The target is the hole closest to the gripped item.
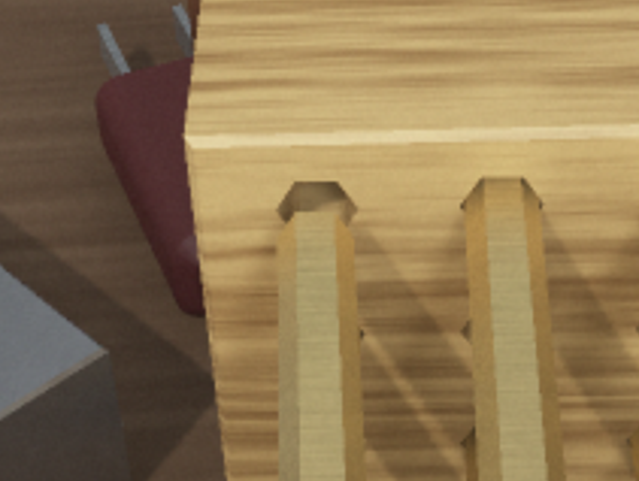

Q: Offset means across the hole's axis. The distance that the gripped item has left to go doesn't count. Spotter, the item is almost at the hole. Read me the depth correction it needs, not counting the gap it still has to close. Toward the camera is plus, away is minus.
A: -0.6 mm
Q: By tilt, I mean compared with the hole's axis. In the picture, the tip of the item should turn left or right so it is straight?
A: right
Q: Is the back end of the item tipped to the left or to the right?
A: right
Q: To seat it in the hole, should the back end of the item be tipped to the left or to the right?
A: left
